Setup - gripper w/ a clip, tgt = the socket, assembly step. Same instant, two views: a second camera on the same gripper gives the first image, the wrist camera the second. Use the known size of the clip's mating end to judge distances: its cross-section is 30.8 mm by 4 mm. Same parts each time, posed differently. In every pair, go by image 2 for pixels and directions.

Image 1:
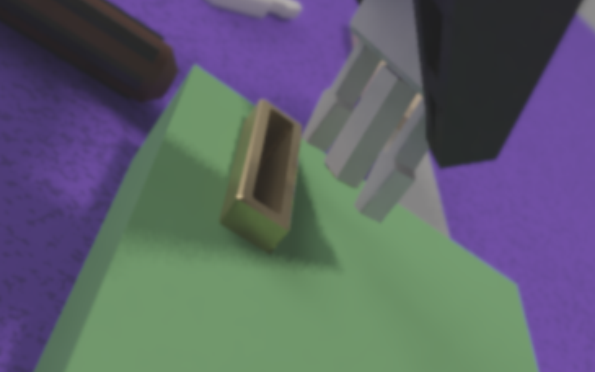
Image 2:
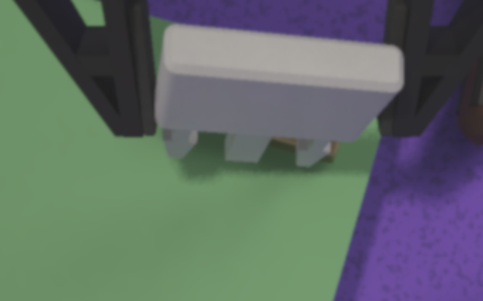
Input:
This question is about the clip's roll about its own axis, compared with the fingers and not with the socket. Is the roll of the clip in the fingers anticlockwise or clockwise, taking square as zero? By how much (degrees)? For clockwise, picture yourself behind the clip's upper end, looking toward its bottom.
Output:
anticlockwise, 0.1°
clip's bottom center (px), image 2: [240, 151]
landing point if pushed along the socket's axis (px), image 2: [241, 156]

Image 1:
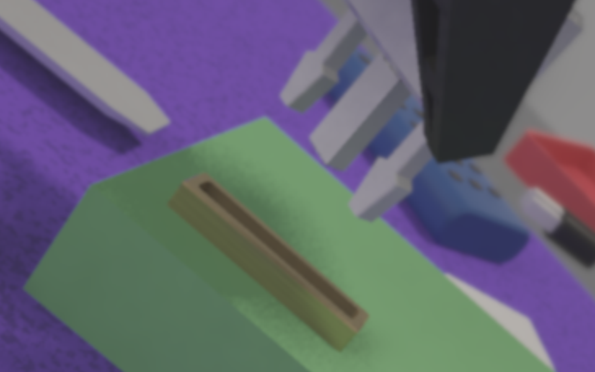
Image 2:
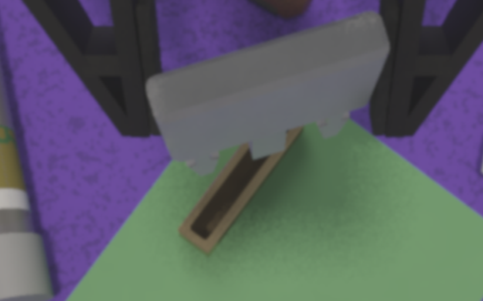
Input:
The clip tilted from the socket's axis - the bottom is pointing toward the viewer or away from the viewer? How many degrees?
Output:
away, 2.0°
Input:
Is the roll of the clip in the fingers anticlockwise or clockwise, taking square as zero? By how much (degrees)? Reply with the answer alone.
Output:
anticlockwise, 17.0°
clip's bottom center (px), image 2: [265, 145]
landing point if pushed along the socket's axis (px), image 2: [263, 168]

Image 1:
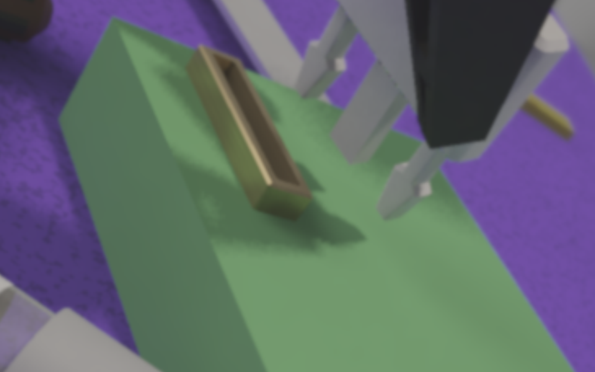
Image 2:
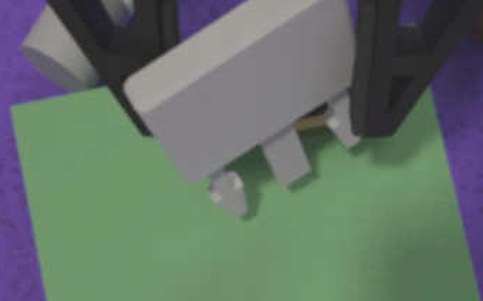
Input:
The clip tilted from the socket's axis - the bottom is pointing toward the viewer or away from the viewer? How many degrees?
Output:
toward, 9.7°
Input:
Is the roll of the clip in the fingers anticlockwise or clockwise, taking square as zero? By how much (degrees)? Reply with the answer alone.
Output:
anticlockwise, 28.2°
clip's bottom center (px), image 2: [292, 172]
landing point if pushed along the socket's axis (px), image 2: [292, 178]

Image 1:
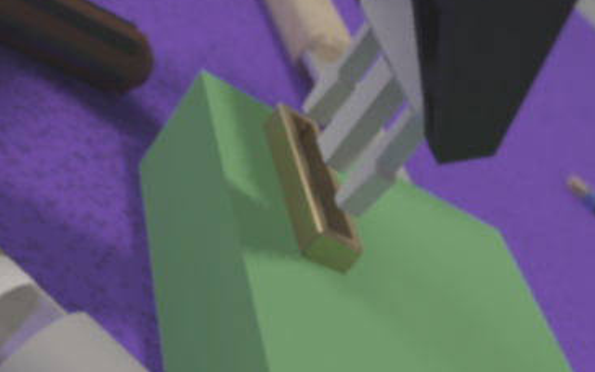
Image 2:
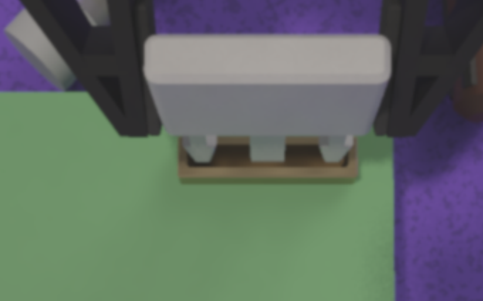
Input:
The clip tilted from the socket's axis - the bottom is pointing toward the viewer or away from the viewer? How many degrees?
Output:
0.0°
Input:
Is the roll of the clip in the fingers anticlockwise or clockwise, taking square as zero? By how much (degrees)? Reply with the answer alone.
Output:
0.0°
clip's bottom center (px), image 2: [267, 151]
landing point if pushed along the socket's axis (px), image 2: [267, 156]

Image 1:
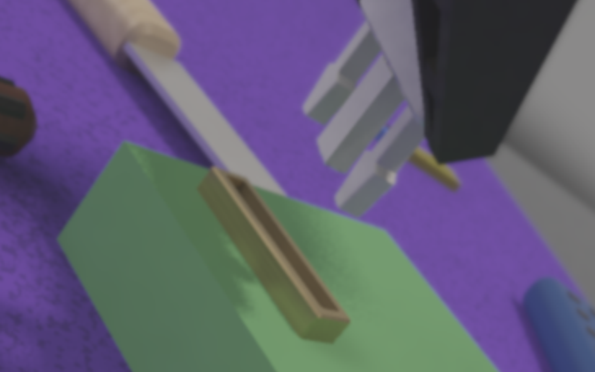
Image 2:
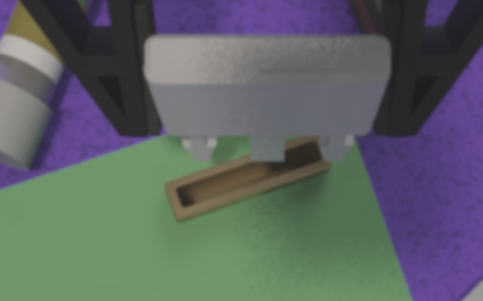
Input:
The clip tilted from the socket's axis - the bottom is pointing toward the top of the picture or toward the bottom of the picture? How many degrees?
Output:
down, 3.3°
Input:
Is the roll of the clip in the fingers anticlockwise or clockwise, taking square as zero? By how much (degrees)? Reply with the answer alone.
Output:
0.0°
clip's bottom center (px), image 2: [267, 151]
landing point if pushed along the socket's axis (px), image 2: [261, 170]

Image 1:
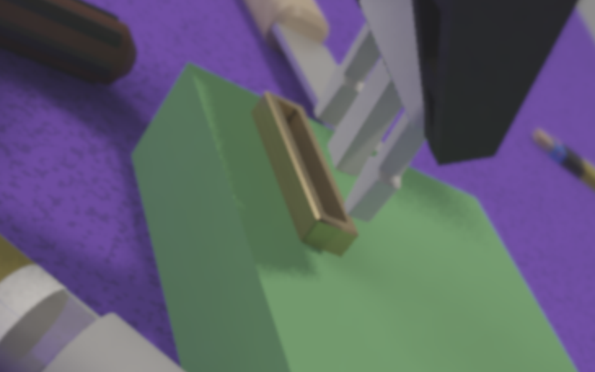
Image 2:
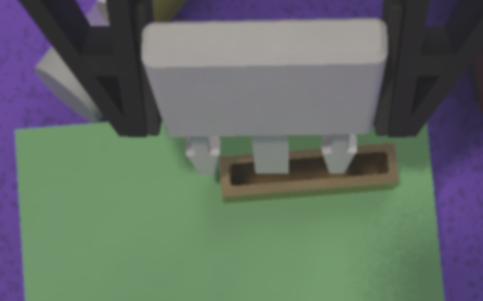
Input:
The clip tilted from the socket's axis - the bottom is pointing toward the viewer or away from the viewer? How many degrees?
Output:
toward, 5.8°
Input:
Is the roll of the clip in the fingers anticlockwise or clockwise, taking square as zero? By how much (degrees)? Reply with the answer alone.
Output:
clockwise, 0.1°
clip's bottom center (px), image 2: [272, 164]
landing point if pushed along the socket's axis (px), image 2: [272, 172]
